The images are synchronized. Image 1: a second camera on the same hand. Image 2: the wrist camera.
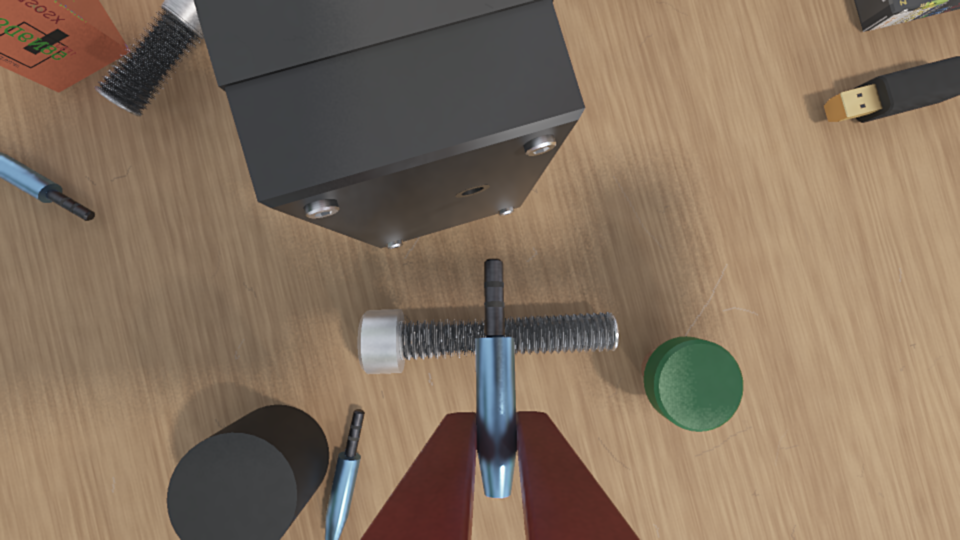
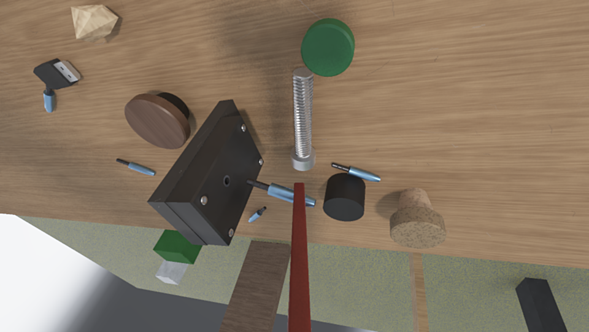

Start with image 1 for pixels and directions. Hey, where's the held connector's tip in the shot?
[493, 259]
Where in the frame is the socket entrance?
[472, 191]
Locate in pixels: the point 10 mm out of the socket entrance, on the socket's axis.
[488, 243]
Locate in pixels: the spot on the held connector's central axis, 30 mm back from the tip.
[496, 435]
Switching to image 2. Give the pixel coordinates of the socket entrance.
[226, 181]
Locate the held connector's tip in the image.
[247, 180]
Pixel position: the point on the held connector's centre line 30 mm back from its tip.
[298, 198]
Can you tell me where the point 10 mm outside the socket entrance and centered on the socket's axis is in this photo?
[242, 180]
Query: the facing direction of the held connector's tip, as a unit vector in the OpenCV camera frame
[-0.93, -0.28, 0.23]
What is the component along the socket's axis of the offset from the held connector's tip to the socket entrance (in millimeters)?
13 mm
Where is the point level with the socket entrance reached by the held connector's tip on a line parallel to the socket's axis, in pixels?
[226, 181]
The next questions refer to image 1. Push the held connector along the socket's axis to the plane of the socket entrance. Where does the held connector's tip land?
[472, 191]
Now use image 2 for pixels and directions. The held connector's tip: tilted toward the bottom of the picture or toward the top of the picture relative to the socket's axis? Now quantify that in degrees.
up, 18°
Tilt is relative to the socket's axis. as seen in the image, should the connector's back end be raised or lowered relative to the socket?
it should be raised.
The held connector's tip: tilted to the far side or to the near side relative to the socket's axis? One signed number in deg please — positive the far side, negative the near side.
-6
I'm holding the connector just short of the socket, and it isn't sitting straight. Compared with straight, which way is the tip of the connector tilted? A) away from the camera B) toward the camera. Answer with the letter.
B
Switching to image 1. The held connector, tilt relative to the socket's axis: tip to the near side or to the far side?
far side
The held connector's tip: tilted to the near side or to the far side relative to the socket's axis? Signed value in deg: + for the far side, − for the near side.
11
